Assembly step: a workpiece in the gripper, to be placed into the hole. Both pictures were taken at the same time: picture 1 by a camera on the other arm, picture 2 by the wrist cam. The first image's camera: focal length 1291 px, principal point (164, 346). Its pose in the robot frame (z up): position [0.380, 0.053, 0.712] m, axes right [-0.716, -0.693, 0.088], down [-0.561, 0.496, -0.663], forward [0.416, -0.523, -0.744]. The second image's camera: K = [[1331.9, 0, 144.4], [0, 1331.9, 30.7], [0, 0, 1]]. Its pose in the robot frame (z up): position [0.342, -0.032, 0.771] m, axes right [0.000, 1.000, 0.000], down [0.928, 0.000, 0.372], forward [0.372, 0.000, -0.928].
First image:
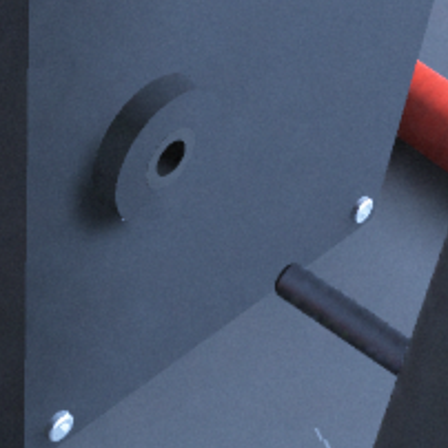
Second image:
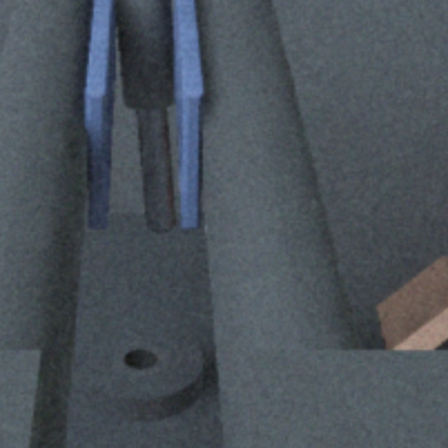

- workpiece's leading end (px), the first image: (282, 275)
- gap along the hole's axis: 19.2 mm
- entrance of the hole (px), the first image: (170, 158)
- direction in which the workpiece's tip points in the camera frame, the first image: [-0.76, -0.56, 0.33]
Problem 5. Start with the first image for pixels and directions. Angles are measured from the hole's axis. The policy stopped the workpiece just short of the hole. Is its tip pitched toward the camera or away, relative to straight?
Its tip is pitched toward the camera.
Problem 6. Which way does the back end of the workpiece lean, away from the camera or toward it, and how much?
Away from the camera, 5 degrees.
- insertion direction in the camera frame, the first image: [-0.72, -0.56, 0.42]
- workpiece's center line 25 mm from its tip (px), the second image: (146, 48)
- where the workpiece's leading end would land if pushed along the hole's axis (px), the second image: (160, 350)
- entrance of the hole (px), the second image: (140, 359)
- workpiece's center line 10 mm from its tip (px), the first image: (360, 328)
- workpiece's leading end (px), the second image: (161, 227)
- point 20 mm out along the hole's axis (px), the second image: (140, 230)
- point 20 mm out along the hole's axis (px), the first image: (308, 253)
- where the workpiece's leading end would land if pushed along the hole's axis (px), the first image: (151, 182)
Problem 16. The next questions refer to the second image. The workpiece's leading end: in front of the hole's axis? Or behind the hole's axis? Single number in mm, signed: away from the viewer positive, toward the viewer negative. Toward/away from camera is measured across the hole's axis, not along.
2.0
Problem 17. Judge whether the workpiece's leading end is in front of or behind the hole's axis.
behind
